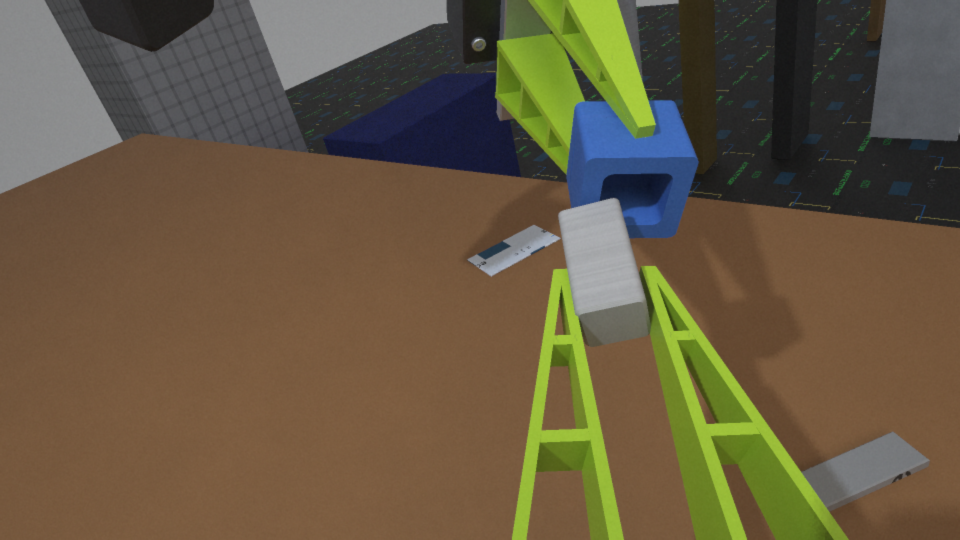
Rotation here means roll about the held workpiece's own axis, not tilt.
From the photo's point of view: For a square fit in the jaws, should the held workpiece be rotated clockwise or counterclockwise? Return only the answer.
Clockwise
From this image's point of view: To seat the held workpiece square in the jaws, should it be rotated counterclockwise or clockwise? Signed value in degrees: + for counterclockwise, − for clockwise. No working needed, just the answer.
-17
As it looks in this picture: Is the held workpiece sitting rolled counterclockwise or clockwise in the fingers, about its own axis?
Counterclockwise
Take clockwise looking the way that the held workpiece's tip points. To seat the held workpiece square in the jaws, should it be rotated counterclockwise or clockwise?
Clockwise
